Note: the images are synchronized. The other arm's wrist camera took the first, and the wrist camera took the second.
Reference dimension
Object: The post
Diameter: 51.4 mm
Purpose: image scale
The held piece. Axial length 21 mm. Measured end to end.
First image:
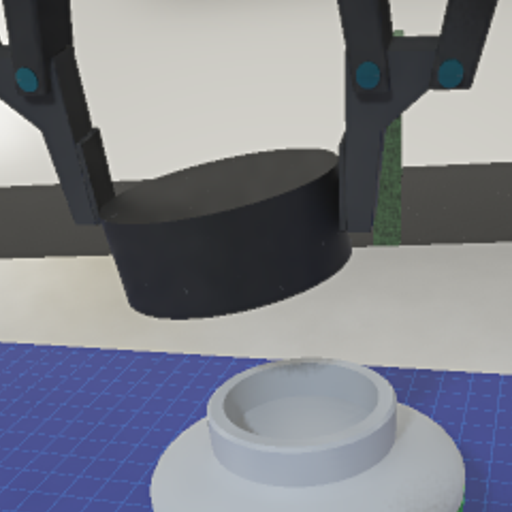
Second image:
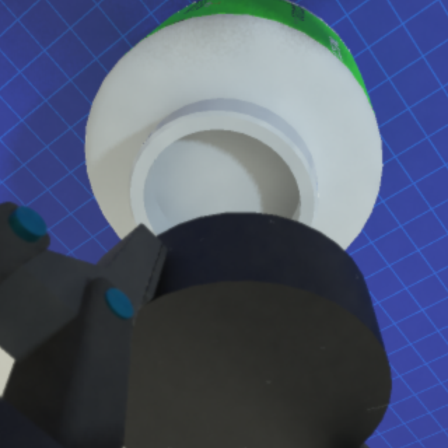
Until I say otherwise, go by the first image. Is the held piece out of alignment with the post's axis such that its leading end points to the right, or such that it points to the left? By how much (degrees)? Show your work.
Leading end at (239, 271)
20 mm back along its center line: (218, 187)
If it were straight, that would be at (229, 185)
The difference has a component of 10.4 px to the left
At about 4.35 px/mm, that's 10.4 / 4.35 = 2.4 mm
Its back end leans asin(2.4 / 20) = 7° that way, so its leading end points to the right
Final answer: Right, 7°
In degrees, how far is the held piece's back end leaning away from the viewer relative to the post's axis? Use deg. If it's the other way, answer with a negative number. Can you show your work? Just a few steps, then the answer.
Leading end at (239, 271)
20 mm back along its center line: (218, 187)
If it were straight, that would be at (229, 185)
The difference has a component of 0.4 px away from the viewer
At about 1.04 px/mm, that's 0.4 / 1.04 = 0.4 mm
Its back end leans asin(0.4 / 20) = 1° that way, so its leading end points toward the viewer
Final answer: 1
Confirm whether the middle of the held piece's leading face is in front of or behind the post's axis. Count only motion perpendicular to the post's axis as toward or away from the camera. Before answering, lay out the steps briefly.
The first image: leading end at (239, 271), post at (300, 397)
The second image: leading end at (241, 318), post at (221, 204)
Let g be the gap along the axis, d the offset away from the first image's camera, and s the offset to the right in the first image
s ≈ -12.7 mm
In the first image it looks 31.8 mm out along the axis: 0.88 g + 0.48 d + 0.02 s = 31.8
In the second image it looks 22.9 mm out along the axis: 0.48 g + 0.84 d - 0.27 s = 22.9
Solving: g = 34.6 mm, d = 3.4 mm
Final answer: Behind
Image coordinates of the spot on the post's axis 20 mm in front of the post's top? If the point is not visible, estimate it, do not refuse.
(295, 328)
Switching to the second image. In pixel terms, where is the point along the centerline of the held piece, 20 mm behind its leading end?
(241, 392)
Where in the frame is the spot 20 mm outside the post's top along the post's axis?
(210, 243)
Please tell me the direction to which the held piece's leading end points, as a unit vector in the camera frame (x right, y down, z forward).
[-0.01, -0.51, 0.86]
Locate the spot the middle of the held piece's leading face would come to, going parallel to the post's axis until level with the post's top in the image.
(253, 237)
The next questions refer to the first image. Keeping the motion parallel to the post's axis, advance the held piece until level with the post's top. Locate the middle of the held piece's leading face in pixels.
(253, 395)
